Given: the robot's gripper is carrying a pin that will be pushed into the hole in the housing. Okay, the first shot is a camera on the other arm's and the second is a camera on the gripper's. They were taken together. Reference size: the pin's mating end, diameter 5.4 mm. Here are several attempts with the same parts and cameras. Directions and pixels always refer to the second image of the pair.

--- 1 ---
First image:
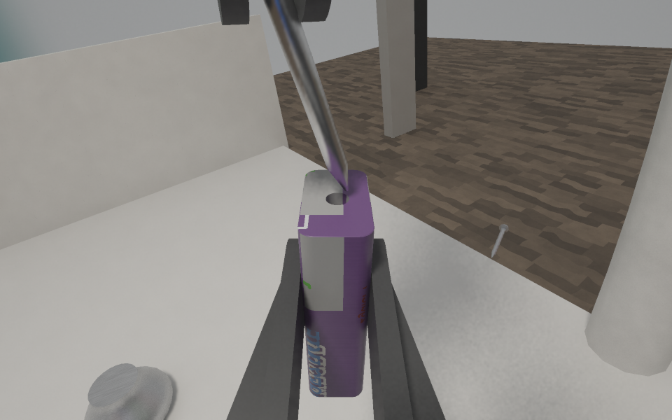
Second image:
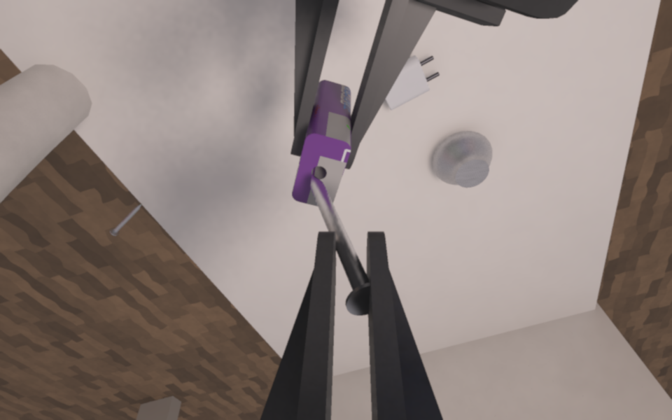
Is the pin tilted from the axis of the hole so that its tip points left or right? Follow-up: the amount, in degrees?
17.7° left
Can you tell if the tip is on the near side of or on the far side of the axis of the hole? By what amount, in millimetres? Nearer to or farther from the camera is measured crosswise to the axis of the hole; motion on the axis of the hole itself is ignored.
0.5 mm to the far side
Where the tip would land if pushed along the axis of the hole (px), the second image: (312, 172)
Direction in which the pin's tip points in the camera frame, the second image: [-0.27, -0.58, 0.77]

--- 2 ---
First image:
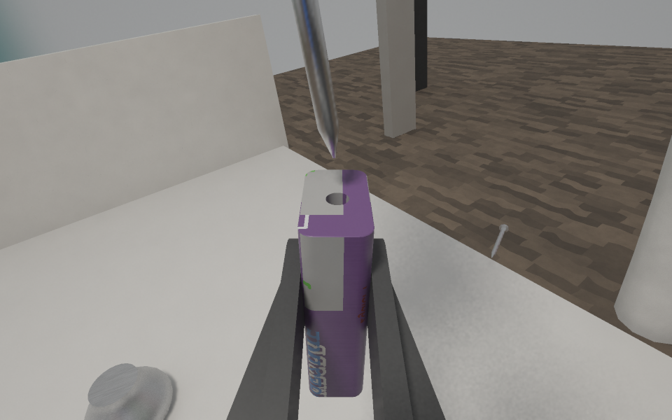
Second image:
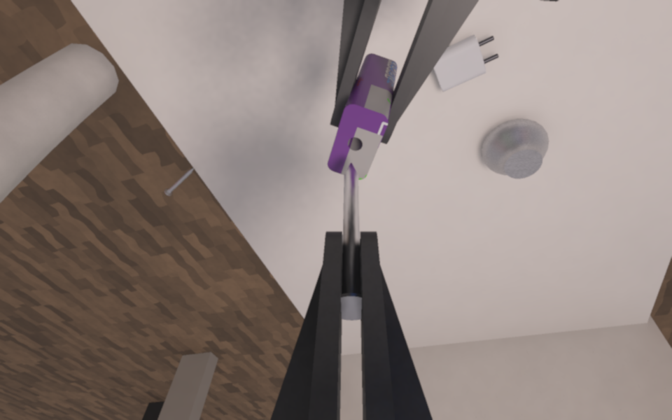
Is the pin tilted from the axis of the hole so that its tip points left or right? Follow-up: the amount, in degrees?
9.6° left
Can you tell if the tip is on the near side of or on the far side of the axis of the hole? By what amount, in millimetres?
2.9 mm to the far side
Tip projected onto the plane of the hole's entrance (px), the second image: (355, 150)
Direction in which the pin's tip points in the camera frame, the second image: [0.03, -0.69, 0.73]

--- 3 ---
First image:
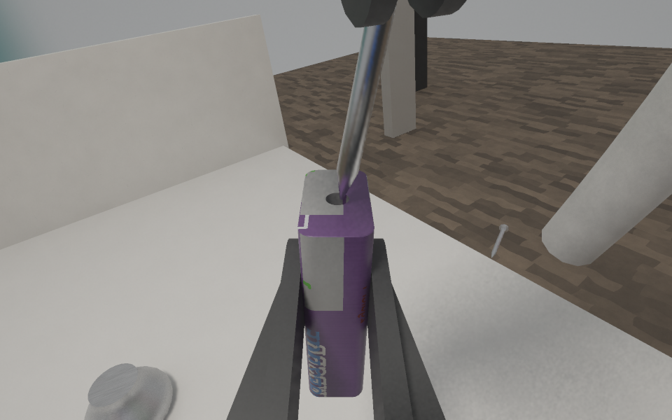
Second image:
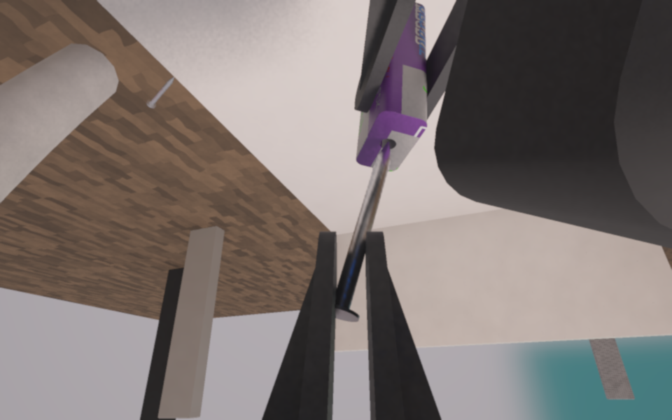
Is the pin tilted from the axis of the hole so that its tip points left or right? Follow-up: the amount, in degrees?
10.2° right
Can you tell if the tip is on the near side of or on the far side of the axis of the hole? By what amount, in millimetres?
3.3 mm to the near side
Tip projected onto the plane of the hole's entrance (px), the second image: (388, 138)
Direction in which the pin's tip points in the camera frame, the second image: [0.28, -0.84, 0.47]
